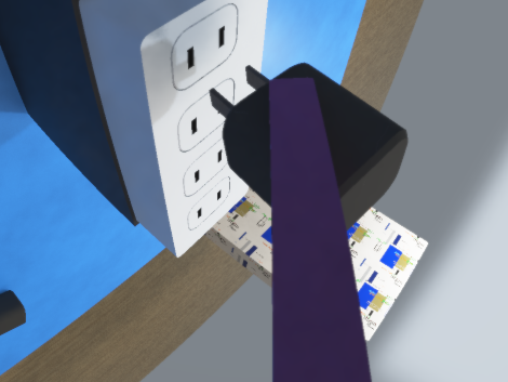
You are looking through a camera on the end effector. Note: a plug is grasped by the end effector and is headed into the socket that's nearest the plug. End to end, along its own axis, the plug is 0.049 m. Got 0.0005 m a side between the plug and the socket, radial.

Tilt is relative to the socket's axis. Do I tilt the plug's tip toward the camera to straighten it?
Yes.
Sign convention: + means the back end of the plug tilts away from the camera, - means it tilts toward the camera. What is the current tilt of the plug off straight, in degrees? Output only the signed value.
-10
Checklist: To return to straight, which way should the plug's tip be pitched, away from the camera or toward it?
The tip should be pitched 10° toward the camera.
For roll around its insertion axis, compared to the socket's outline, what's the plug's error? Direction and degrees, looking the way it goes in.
Counterclockwise 6°
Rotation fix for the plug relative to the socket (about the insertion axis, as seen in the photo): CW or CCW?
CW
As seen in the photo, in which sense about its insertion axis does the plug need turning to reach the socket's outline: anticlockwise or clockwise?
clockwise
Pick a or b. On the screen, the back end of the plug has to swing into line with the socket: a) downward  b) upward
b
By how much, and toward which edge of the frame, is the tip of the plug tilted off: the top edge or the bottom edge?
5° toward the top edge
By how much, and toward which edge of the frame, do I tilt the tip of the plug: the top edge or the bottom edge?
5° toward the bottom edge
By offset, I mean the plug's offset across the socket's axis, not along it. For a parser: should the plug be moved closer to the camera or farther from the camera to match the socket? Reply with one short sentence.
It should be moved closer to the camera.
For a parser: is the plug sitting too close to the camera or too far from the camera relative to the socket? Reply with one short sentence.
It is too far from the camera.
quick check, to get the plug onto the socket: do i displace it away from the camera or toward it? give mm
toward the camera, 2 mm
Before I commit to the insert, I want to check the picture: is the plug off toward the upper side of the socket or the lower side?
It's off toward the lower side in the picture.
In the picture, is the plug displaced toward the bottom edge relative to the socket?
Yes
